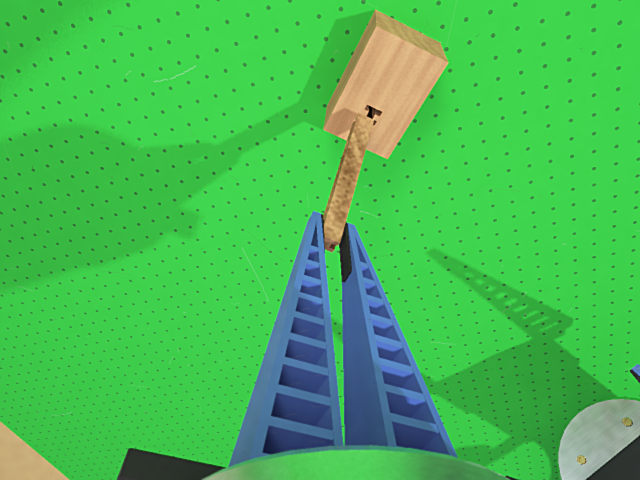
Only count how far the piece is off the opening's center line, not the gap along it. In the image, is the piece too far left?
Yes

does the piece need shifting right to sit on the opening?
yes

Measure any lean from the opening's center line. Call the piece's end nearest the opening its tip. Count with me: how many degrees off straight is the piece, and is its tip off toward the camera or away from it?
14.9 degrees, toward the camera.

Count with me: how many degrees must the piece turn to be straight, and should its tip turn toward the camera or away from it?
14.9 degrees, away from the camera.

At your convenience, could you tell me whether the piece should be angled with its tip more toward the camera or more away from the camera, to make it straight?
Away

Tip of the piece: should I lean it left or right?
Left.

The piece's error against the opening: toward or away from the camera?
Toward
